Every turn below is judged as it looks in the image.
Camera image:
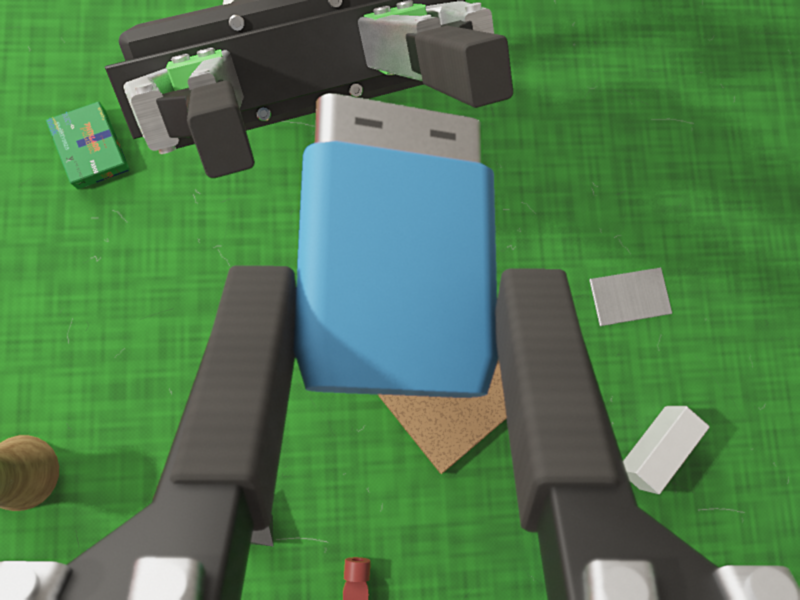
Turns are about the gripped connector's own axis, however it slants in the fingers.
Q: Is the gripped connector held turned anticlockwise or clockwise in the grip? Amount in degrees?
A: clockwise, 16°
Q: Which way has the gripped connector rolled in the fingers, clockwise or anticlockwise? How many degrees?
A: clockwise, 16°
